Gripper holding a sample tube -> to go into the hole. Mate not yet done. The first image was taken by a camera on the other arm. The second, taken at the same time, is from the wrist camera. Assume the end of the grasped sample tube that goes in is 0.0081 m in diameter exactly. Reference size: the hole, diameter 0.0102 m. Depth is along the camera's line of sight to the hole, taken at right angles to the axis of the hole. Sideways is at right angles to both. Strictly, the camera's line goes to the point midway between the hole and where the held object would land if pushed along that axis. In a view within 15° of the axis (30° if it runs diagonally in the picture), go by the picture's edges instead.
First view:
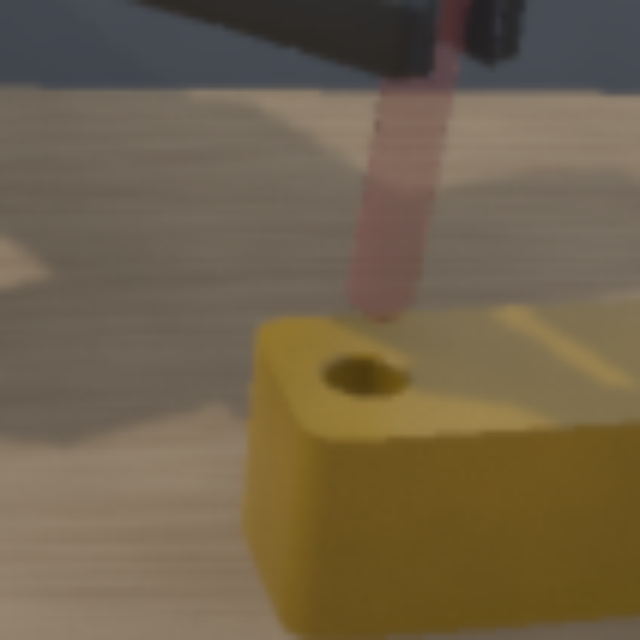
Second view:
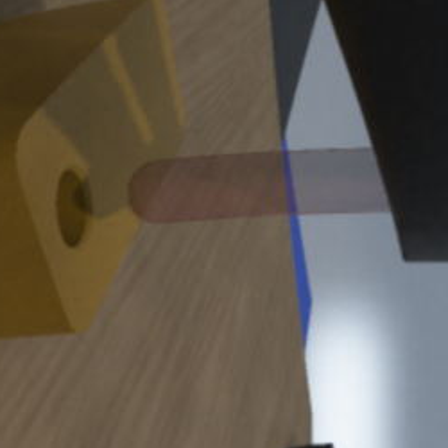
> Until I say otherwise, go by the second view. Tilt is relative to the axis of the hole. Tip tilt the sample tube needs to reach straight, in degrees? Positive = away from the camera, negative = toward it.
+3°

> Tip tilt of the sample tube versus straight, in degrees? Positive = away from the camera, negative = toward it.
-3°

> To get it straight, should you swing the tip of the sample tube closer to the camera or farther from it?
farther

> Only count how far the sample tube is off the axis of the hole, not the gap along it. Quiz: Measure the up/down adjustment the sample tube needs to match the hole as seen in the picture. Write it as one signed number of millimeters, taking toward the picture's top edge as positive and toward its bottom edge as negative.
-1.0 mm
